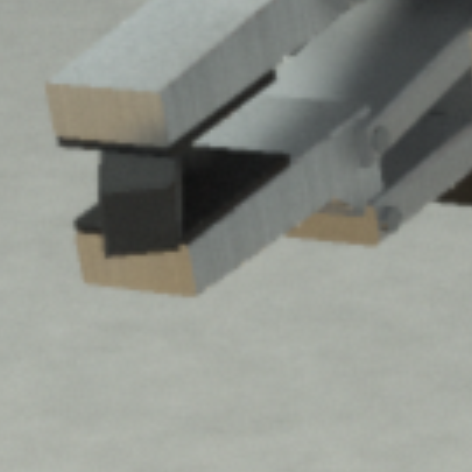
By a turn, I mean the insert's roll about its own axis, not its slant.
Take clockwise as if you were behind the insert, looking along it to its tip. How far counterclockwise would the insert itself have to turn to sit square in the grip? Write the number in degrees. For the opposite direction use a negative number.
-4
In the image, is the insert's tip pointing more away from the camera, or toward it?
toward
